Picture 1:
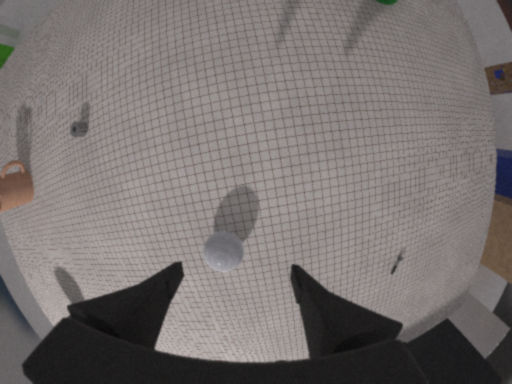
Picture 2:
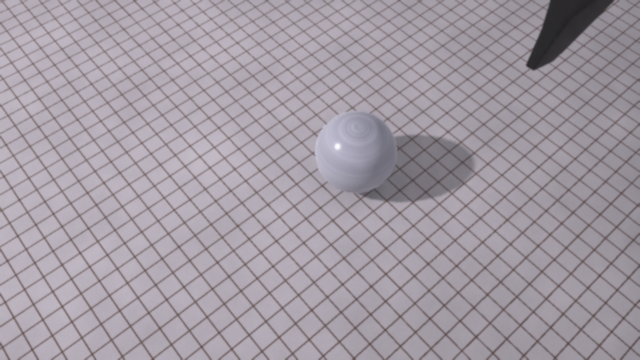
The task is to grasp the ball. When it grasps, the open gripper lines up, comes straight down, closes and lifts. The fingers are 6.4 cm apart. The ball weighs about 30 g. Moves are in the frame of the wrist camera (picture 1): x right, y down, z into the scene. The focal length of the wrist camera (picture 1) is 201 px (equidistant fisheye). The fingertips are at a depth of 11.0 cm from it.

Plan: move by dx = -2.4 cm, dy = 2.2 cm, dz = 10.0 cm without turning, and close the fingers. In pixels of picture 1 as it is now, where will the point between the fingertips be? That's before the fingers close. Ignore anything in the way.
(223, 254)

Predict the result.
It's held firmly, and lifts cleanly.
